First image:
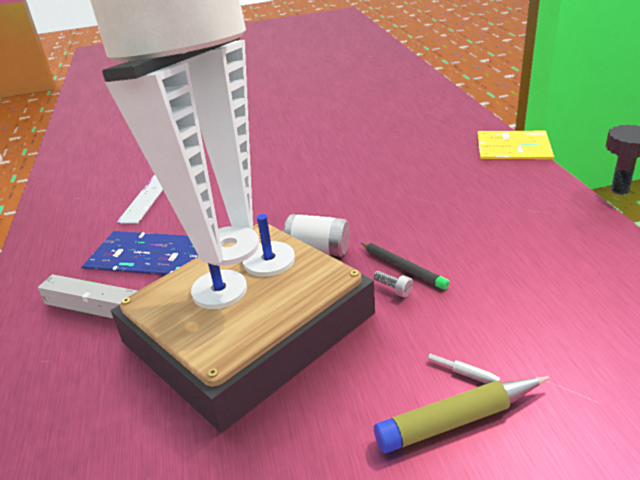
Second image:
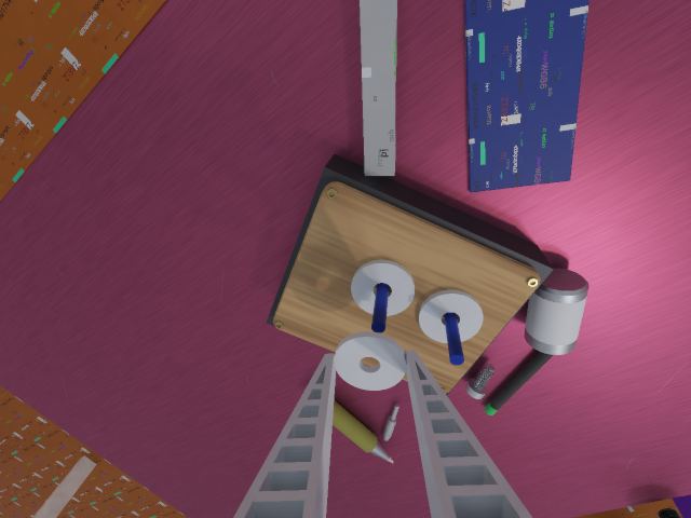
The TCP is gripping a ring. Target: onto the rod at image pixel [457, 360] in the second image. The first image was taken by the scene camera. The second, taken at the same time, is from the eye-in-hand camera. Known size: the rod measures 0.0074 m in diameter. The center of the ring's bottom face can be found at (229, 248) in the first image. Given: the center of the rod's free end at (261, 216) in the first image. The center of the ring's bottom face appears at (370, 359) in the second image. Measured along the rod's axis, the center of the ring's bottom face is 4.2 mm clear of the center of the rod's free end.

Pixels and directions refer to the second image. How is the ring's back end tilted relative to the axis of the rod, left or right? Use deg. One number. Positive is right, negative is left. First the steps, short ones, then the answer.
Leading end at (370, 359)
10 mm back along its center line: (368, 373)
If it were straight, that would be at (368, 373)
The difference has a component of 0.0 px left
At about 1.98 px/mm, that's 0.0 / 1.98 = 0.0 mm
Its back end leans asin(0.0 / 10) = 0° that way
Final answer: 0
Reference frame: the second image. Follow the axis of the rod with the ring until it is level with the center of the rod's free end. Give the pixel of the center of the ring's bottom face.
(371, 353)
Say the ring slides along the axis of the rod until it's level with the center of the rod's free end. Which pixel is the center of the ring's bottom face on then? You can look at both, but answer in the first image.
(230, 253)
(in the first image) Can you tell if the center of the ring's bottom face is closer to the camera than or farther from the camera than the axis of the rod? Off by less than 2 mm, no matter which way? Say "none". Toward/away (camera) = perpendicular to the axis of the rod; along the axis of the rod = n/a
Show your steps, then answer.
The first image: leading end at (229, 248), rod at (261, 216)
The second image: leading end at (370, 359), rod at (457, 360)
Let g be the gap along the axis, d the offset away from the first image's camera, and s the offset to the right in the first image
s ≈ -24.5 mm
In the first image it looks -16.4 mm out along the axis: 0.85 g + 0.52 d + 0.02 s = -16.4
In the second image it looks -43.7 mm across the axis (right is positive): 0.94 d + 0.34 s = -43.7
Solving: g = 4.3 mm, d = -37.6 mm
Final answer: Closer
